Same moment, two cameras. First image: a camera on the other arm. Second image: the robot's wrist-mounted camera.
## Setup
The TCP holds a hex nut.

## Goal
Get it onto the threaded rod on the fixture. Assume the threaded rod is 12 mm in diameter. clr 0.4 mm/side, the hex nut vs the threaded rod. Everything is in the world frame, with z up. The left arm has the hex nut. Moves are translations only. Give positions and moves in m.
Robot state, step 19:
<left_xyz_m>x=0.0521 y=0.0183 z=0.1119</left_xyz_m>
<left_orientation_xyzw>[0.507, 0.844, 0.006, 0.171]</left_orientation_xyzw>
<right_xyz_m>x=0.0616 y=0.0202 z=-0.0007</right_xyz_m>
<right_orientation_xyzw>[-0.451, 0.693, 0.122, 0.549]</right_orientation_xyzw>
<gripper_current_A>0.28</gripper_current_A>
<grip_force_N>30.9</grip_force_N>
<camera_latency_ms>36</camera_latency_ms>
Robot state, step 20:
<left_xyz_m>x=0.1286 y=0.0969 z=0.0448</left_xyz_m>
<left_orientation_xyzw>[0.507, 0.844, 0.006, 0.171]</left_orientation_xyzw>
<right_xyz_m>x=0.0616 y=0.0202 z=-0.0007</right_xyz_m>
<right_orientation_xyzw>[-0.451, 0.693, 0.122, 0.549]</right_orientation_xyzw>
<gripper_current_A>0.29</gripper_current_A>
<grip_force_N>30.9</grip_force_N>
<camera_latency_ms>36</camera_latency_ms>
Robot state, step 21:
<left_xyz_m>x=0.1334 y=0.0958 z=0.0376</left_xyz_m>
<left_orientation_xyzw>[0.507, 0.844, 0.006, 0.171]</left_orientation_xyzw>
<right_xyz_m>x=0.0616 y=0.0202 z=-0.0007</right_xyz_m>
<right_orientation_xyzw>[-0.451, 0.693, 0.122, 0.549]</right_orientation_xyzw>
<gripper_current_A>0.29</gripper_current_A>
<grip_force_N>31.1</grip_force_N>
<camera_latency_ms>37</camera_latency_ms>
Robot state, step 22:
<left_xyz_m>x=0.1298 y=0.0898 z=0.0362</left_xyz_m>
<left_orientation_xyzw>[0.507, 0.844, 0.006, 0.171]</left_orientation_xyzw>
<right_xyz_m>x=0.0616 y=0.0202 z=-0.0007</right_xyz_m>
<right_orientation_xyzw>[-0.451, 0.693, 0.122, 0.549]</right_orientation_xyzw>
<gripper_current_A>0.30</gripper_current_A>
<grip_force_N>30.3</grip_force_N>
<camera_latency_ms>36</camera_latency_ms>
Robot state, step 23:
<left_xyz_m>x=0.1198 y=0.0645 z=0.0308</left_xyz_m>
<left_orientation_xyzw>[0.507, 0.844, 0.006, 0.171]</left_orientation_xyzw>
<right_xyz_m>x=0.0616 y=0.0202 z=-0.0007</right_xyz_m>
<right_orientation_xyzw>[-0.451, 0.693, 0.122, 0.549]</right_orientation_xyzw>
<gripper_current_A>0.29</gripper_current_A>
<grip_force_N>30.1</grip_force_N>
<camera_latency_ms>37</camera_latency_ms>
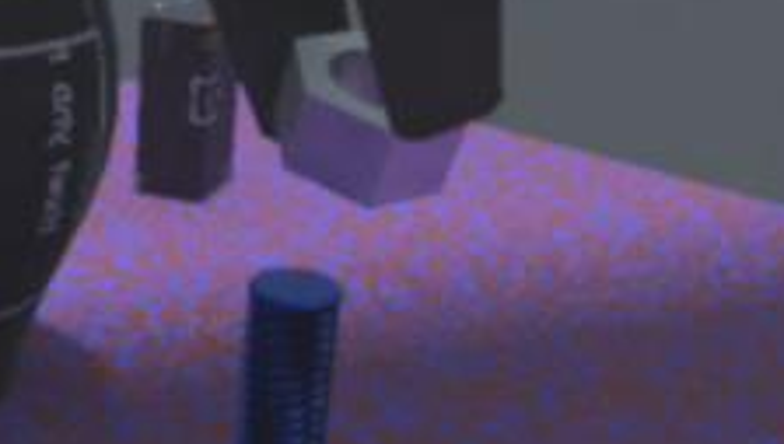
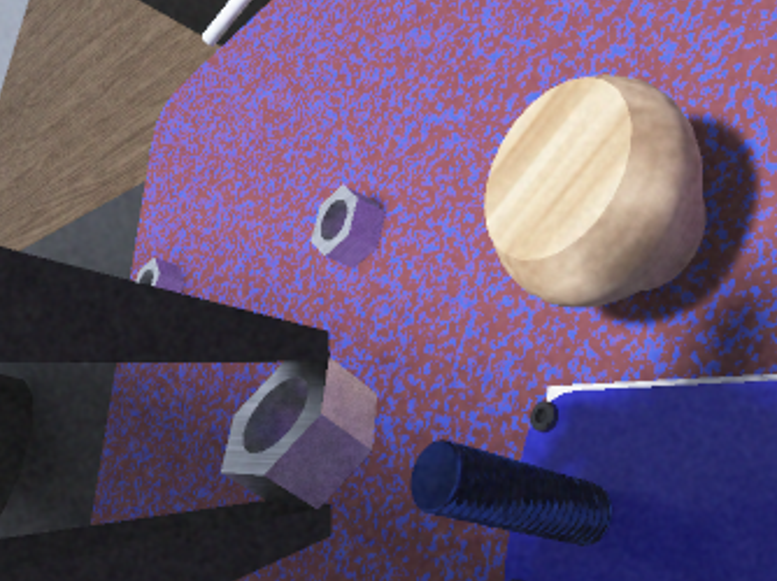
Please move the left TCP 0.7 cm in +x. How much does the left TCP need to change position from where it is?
x=0.0070 y=0.0000 z=0.0000
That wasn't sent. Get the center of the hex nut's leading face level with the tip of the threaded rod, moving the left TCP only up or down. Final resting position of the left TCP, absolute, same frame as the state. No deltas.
x=0.1198 y=0.0645 z=0.0155
